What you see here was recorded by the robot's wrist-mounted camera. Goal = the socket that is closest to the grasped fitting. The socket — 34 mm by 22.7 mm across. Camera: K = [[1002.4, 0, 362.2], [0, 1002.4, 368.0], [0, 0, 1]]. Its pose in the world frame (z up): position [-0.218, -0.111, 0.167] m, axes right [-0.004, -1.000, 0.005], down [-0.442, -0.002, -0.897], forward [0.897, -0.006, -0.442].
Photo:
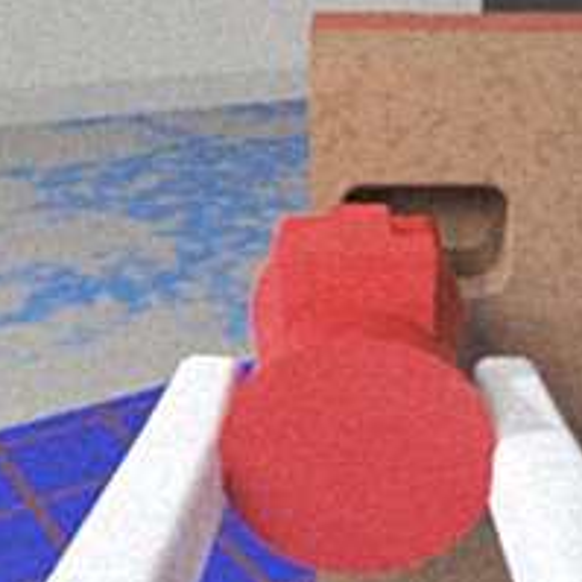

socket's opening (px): (424, 241)
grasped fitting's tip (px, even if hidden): (357, 262)
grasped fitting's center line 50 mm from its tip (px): (357, 376)
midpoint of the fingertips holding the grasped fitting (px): (357, 396)
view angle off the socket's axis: 19 deg
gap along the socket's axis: 10.2 mm
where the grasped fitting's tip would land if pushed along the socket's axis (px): (357, 244)
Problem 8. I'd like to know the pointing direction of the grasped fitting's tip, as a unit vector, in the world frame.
[1.00, 0.00, 0.00]
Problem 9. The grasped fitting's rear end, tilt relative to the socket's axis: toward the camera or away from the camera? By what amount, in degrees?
0 deg
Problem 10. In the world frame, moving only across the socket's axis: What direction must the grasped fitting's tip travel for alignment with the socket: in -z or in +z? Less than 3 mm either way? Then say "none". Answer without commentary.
none
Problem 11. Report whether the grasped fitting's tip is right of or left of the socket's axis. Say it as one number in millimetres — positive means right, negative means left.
-13.8
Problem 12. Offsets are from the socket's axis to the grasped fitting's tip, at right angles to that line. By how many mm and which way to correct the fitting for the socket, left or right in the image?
13.8 mm right
